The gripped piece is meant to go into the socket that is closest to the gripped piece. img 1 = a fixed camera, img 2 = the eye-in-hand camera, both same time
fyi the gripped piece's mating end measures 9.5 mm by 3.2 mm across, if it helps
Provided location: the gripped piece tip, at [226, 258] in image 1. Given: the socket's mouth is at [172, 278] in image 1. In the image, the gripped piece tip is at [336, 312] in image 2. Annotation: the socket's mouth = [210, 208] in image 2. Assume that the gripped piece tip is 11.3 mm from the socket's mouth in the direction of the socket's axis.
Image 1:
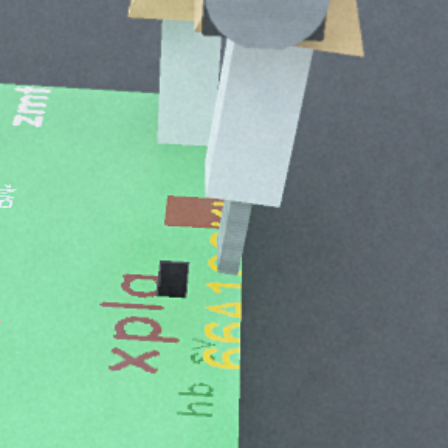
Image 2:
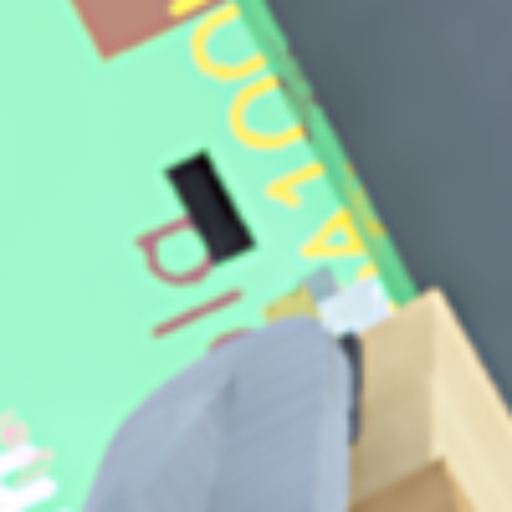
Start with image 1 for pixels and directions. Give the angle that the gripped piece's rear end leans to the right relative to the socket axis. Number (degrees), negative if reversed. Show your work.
Tip at [226, 258]
30 mm back along its center line: [260, 85]
If it were straight, that would be at [239, 83]
The difference has a component of 21.8 px to the right
At about 6.85 px/mm, that's 21.8 / 6.85 = 3.2 mm
Its rear end leans asin(3.2 / 30) = 6° that way, so its tip points to the left
Answer: 6
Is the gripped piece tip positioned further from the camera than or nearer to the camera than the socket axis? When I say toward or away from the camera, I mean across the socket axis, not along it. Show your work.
Image 1: tip at [226, 258], socket at [172, 278]
Image 2: tip at [336, 312], socket at [210, 208]
Let g be the gap along the axis, d the offset away from image 1's camera, and s the offset to the right in image 1
s ≈ 8.4 mm
In image 1 it looks 3.5 mm out along the axis: 0.85 g + 0.53 d - 0.01 s = 3.5
In image 2 it looks 5.7 mm out along the axis: 0.33 g - 0.67 d - 0.66 s = 5.7
Solving: g = 11.2 mm, d = -11.3 mm
Answer: nearer
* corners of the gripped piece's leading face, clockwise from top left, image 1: [216, 242], [235, 245], [237, 275], [217, 273]
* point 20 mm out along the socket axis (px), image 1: [178, 172]
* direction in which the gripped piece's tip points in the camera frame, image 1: [-0.16, 0.86, 0.48]
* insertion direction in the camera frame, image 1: [-0.05, 0.87, 0.48]
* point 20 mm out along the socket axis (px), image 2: [187, 282]
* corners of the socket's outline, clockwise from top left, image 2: [163, 170], [205, 150], [257, 245], [216, 265]
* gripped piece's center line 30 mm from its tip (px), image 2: [359, 442]
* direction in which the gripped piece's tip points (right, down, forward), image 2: [-0.10, -0.17, 0.98]
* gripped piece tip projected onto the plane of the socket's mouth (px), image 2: [340, 269]
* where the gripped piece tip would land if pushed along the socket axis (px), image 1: [222, 319]
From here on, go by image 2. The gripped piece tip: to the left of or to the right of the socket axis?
right
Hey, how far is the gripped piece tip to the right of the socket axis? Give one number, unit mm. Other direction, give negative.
13.5
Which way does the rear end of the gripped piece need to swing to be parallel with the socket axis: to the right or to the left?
left
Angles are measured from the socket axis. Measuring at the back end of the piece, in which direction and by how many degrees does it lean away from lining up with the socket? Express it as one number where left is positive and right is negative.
-5°
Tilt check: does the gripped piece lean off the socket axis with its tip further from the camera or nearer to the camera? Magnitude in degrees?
further, 4 degrees
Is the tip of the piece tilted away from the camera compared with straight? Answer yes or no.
yes
